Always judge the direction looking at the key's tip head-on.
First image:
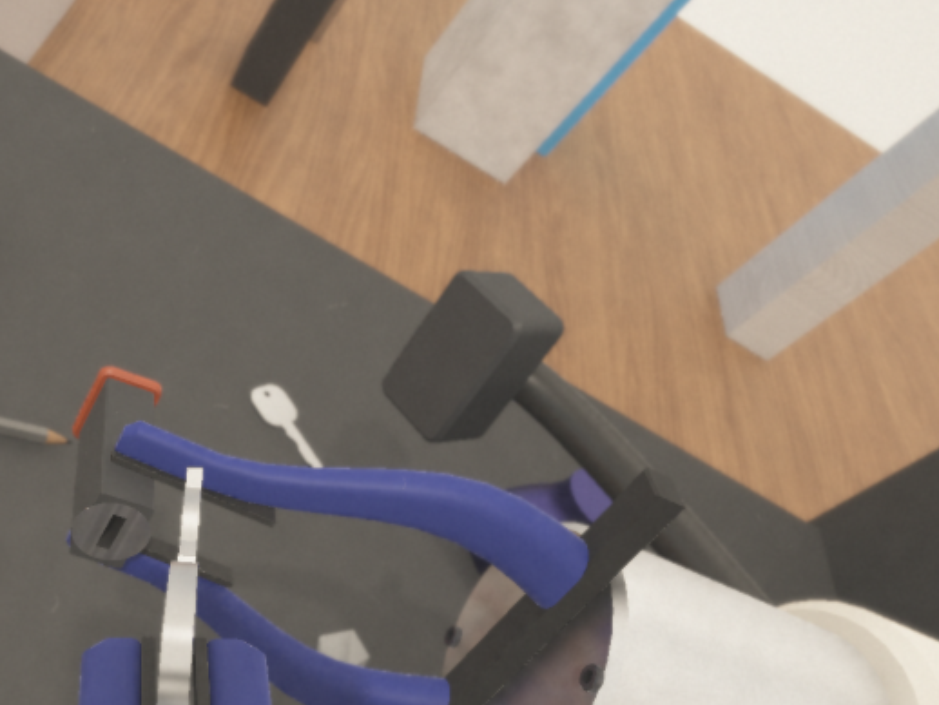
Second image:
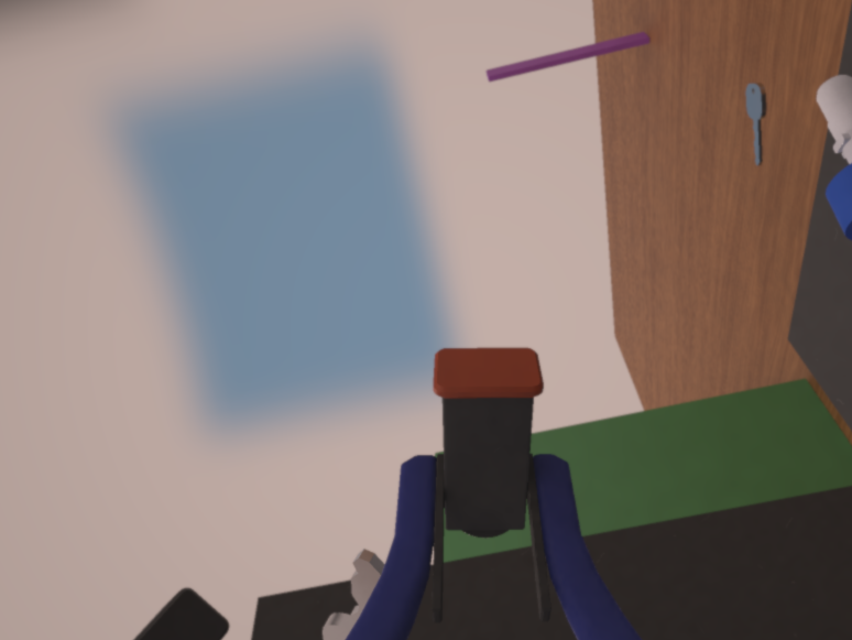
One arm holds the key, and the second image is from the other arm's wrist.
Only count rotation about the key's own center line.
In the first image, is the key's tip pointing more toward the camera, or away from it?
Away
